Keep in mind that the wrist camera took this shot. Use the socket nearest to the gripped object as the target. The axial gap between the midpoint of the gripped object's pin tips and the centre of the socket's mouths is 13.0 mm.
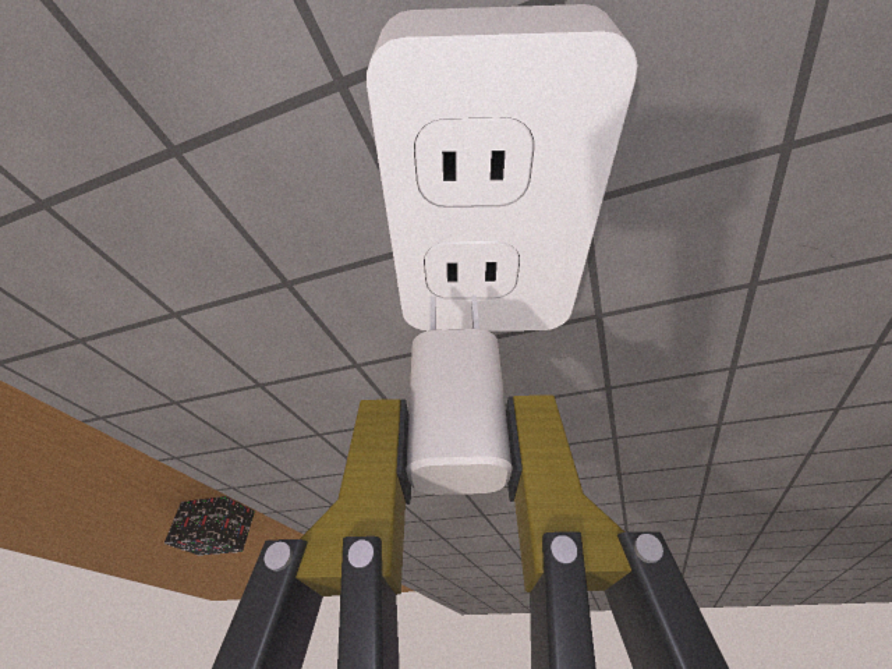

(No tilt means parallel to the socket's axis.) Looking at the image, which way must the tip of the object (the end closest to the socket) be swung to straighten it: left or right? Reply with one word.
right
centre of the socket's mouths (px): (471, 272)
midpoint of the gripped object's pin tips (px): (453, 301)
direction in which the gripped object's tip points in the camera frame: [-0.01, -0.77, 0.64]
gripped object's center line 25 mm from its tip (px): (455, 367)
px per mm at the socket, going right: 3.0
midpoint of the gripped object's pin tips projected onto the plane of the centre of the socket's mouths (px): (453, 273)
